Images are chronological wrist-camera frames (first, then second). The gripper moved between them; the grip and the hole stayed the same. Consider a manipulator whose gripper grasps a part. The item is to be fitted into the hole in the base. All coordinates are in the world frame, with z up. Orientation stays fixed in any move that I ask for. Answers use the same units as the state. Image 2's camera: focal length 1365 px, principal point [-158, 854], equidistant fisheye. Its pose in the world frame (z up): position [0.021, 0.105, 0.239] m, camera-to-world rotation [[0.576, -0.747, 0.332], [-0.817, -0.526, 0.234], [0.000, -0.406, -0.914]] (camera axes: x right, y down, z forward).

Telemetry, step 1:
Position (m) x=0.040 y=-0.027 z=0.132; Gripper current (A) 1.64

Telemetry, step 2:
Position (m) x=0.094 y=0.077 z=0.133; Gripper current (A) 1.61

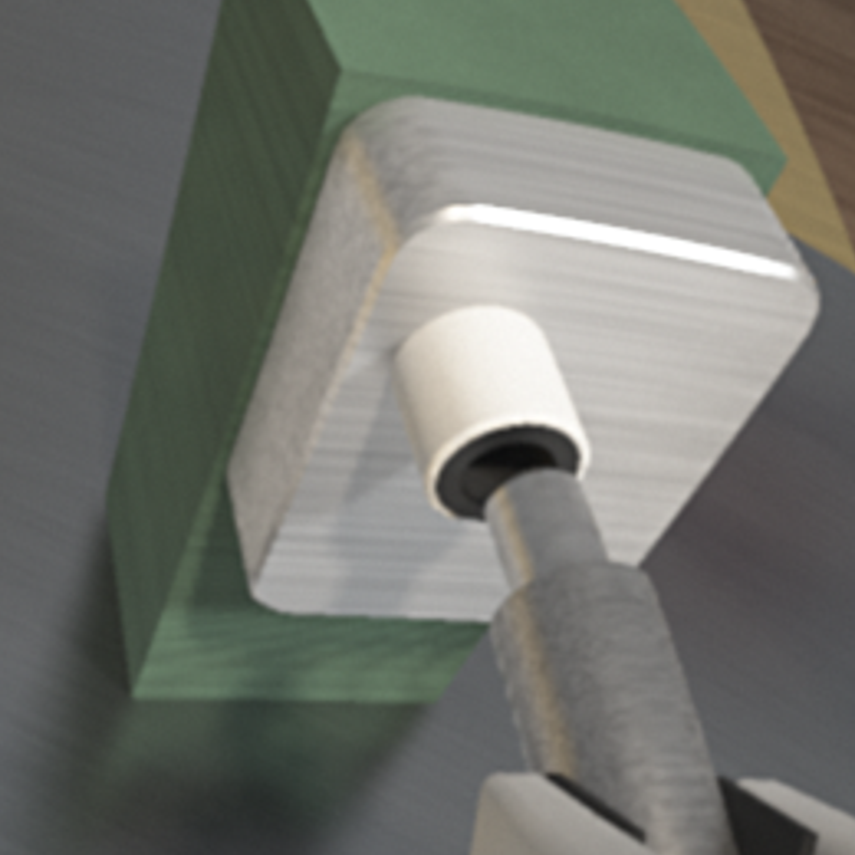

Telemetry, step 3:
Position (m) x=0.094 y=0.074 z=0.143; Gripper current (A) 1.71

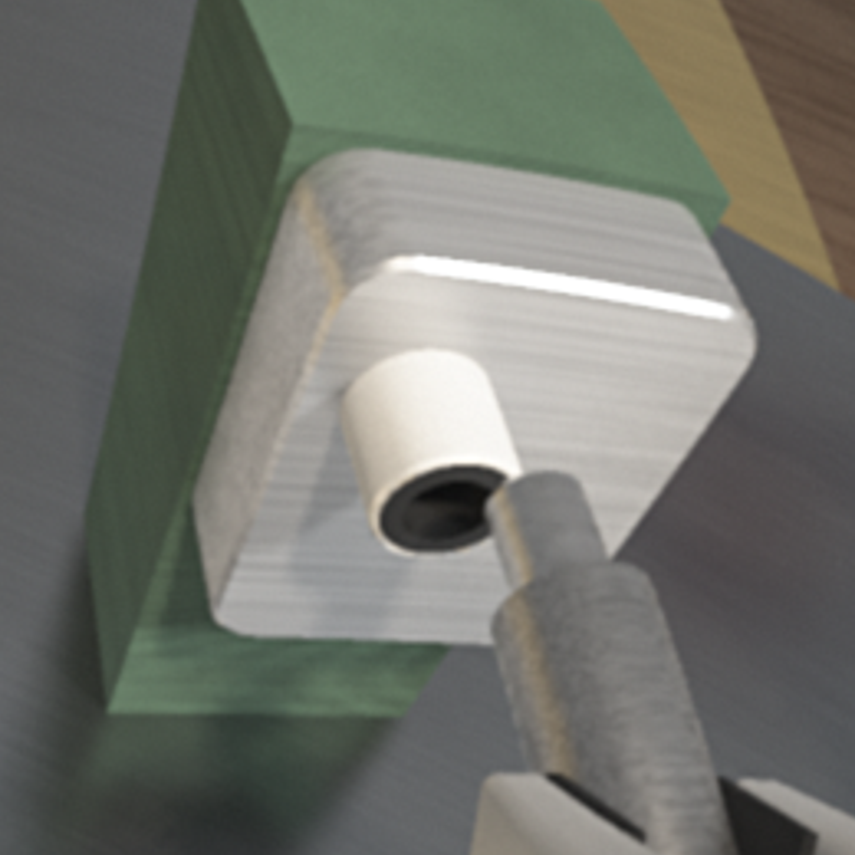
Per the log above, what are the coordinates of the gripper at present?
x=0.094 y=0.074 z=0.143
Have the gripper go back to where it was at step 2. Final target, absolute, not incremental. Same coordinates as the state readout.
x=0.094 y=0.077 z=0.133
